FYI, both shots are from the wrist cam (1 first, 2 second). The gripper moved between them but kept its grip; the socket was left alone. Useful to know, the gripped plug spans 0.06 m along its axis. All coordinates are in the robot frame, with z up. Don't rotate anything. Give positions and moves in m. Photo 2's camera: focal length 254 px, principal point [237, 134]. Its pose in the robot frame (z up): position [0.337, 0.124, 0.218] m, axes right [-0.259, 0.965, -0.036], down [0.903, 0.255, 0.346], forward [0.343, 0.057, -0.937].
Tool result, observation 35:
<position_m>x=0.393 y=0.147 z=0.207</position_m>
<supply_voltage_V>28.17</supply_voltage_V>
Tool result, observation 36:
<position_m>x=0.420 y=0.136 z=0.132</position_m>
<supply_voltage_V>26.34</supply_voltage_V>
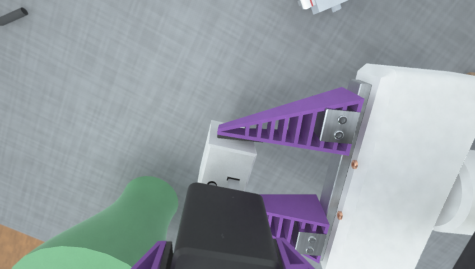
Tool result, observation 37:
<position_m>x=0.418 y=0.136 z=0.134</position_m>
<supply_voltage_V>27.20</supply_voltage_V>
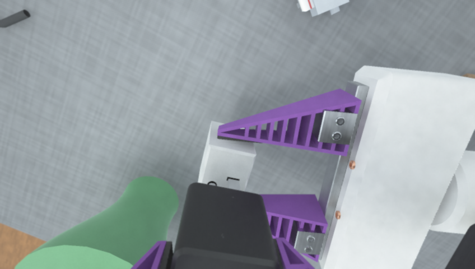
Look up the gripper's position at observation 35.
x=0.393 y=0.147 z=0.207
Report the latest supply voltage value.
27.20 V
